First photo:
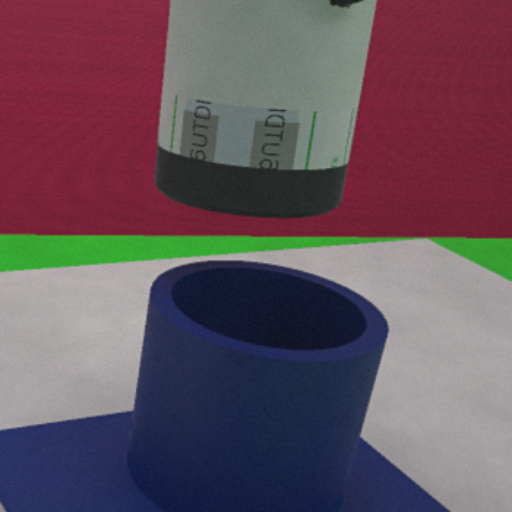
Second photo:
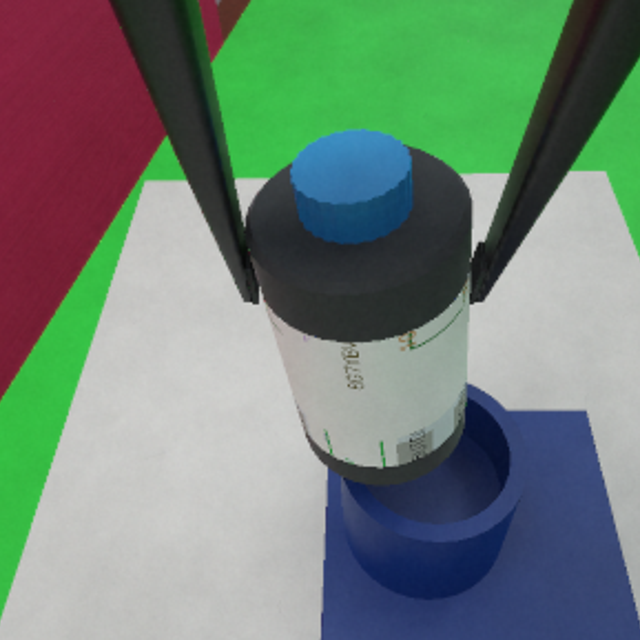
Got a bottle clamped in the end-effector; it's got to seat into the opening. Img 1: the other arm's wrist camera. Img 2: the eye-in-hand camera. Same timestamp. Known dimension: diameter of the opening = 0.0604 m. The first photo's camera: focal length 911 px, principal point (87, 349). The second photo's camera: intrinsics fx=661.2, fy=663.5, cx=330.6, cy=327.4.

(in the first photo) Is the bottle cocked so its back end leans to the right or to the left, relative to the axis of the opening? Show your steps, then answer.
Lower end at (245, 196)
50 mm back along its center line: (268, 27)
If it were straight, that would be at (276, 29)
The difference has a component of 8.5 px to the left
At about 3.49 px/mm, that's 8.5 / 3.49 = 2.4 mm
Its back end leans asin(2.4 / 50) = 3° that way, so its lower end points to the right
Answer: left
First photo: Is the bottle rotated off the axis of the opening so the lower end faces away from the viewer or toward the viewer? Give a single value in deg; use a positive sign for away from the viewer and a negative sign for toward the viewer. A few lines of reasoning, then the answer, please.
If it were straight, the bottle would be seen about 74° from end-on
It's seen about 78° from end-on
Its back end leans 78 - 74 = 4° away from the viewer, so its lower end points toward the viewer
Answer: -4
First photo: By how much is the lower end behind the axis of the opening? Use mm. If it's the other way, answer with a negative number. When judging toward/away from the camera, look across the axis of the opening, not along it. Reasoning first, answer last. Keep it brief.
The first photo: lower end at (245, 196), opening at (267, 305)
The second photo: lower end at (383, 414), opening at (432, 450)
Let g be the gap along the axis, d the offset away from the first photo's camera, and s the offset to the right in the first photo
s ≈ -13.1 mm
In the first photo it looks 32.1 mm out along the axis: 0.92 g + 0.38 d + 0.01 s = 32.1
In the second photo it looks -18.9 mm across the axis (right is positive): -0.9 d + 0.44 s = -18.9
Solving: g = 29.0 mm, d = 14.6 mm
Answer: 14.6
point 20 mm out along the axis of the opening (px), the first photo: (280, 244)
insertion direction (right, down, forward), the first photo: [-0.10, 0.89, 0.45]
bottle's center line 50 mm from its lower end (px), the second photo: (371, 324)
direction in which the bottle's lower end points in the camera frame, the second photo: [0.13, 0.64, 0.75]
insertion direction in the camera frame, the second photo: [0.05, 0.64, 0.76]
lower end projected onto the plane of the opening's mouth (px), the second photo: (382, 454)
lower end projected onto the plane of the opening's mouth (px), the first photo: (230, 280)
